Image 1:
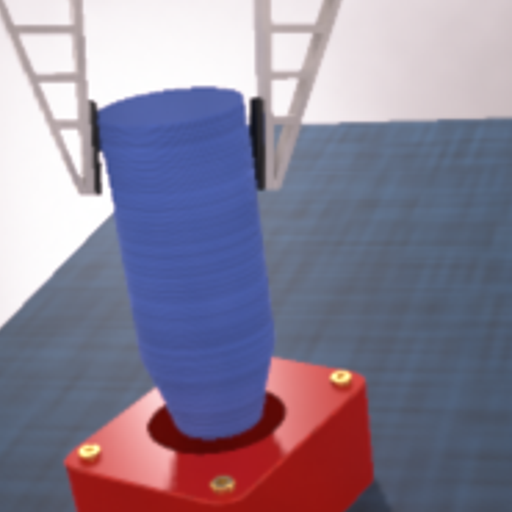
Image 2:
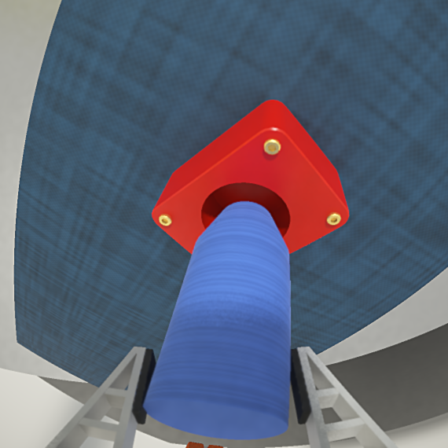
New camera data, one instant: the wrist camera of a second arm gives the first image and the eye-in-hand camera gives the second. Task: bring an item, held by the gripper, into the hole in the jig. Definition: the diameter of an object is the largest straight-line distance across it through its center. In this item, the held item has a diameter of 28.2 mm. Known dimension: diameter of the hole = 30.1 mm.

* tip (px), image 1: (219, 418)
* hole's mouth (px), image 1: (216, 418)
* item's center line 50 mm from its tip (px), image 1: (183, 188)
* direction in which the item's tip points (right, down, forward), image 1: [0.10, 0.86, 0.51]
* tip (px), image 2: (245, 223)
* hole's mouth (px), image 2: (245, 219)
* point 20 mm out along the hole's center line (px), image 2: (238, 264)
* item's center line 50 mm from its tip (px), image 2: (225, 359)
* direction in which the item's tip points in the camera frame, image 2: [0.14, -0.42, 0.90]
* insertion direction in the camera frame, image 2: [0.15, -0.45, 0.88]
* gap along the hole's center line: 0.0005 m
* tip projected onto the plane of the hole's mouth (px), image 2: (246, 222)
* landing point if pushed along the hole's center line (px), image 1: (219, 420)

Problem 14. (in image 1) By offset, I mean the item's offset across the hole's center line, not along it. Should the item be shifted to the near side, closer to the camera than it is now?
No

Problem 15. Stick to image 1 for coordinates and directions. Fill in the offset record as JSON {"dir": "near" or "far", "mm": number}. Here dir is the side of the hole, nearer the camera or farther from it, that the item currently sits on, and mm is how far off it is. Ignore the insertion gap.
{"dir": "near", "mm": 1.0}

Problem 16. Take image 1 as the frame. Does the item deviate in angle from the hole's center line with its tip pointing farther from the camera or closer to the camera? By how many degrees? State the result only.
closer, 2 deg
